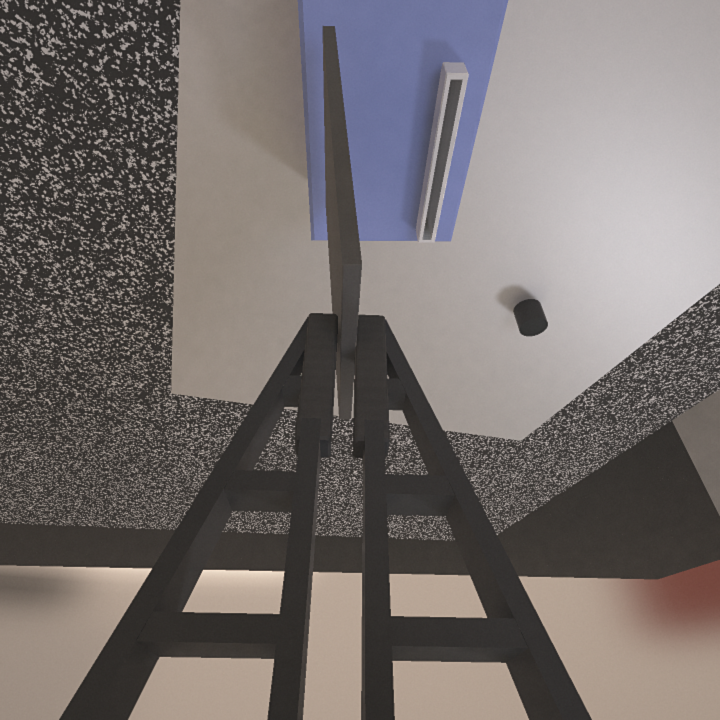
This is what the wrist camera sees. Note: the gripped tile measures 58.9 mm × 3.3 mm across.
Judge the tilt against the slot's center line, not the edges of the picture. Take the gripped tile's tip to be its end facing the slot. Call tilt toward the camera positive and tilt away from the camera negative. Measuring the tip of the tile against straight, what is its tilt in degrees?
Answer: +5°
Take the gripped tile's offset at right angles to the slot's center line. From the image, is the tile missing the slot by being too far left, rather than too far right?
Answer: Yes
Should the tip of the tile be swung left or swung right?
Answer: It should be swung right.
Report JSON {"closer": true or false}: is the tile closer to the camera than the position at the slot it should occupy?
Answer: {"closer": true}
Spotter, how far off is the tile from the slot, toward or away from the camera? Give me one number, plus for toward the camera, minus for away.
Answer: +23 mm
